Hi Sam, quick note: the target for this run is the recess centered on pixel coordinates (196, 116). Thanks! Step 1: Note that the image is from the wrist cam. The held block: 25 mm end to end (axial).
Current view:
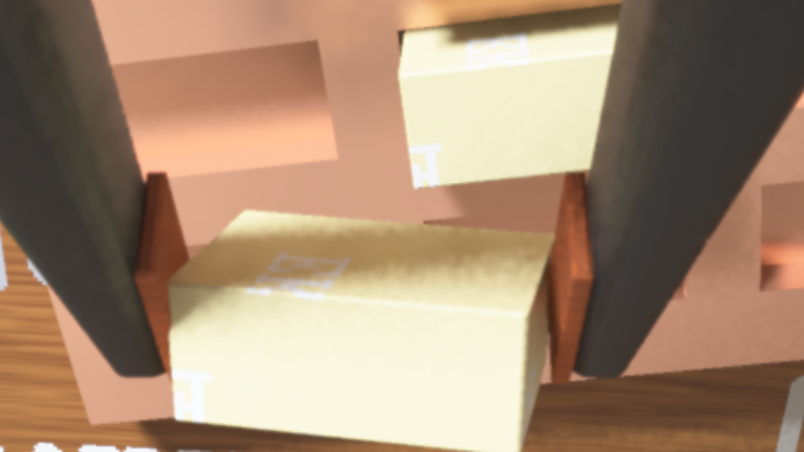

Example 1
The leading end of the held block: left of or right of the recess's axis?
right
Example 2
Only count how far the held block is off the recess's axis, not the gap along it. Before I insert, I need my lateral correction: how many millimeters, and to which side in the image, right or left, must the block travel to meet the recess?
29.6 mm, left
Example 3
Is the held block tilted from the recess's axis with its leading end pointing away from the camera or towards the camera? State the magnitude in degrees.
away, 3 deg
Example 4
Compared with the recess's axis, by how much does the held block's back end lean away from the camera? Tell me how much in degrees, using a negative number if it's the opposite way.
-3
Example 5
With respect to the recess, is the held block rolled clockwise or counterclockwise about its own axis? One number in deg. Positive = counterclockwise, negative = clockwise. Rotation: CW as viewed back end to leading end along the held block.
-8
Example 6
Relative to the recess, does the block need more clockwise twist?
No.
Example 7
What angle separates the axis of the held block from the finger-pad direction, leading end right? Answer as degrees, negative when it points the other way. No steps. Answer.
12
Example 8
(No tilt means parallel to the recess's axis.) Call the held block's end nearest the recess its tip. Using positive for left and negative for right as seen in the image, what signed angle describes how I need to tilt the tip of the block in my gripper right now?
11°
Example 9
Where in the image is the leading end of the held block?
(396, 284)
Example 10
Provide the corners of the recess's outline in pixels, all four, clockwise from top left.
(50, 72), (317, 39), (337, 158), (82, 187)
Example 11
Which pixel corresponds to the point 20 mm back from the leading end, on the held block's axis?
(354, 351)
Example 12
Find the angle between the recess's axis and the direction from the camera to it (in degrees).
22 deg
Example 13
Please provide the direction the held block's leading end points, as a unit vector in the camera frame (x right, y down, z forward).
[0.20, -0.42, 0.88]
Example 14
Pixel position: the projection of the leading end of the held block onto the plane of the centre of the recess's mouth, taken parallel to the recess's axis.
(410, 159)
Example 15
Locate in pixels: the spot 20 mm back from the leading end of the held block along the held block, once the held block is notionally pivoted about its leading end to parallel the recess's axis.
(386, 374)
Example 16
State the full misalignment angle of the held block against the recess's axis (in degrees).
11 deg
